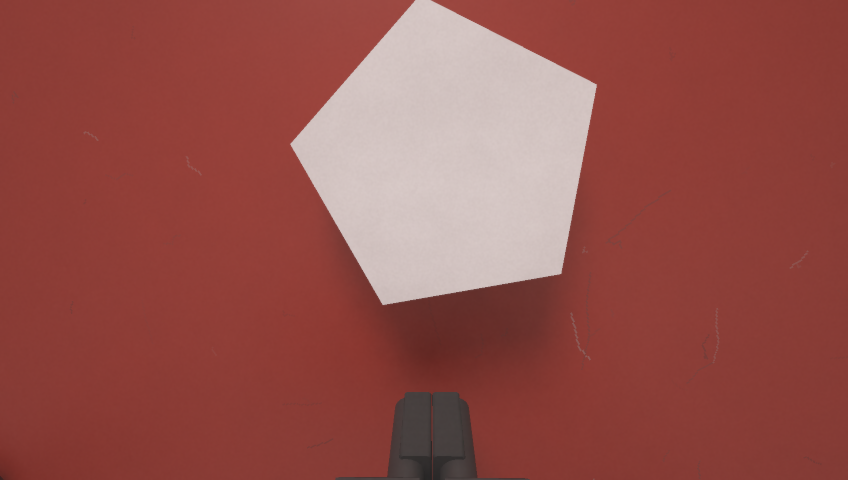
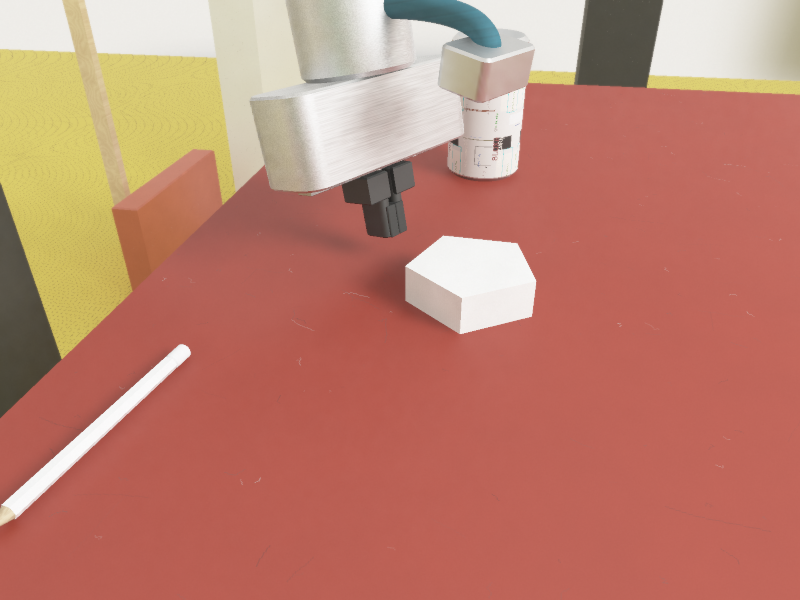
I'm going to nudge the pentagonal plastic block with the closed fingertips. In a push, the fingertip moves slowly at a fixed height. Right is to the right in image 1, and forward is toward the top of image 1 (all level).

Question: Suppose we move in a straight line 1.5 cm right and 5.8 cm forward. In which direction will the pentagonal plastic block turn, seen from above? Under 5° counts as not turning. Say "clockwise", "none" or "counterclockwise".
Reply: counterclockwise

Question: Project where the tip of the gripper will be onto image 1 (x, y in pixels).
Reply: [483, 237]

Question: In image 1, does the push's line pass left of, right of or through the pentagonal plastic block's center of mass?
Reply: Right of it

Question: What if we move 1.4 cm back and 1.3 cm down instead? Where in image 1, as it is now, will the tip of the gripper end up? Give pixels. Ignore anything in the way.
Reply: [431, 438]

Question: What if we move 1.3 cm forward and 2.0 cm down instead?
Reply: [431, 354]
